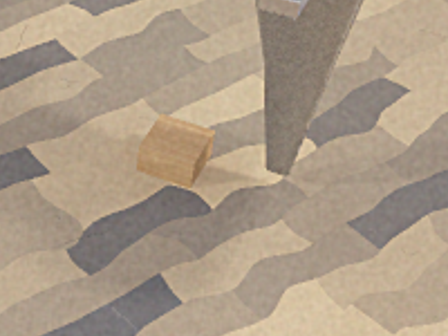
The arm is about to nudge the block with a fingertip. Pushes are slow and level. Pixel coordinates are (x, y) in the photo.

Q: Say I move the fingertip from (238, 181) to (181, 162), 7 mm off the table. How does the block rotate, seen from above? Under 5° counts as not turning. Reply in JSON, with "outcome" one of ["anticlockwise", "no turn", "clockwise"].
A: {"outcome": "clockwise"}
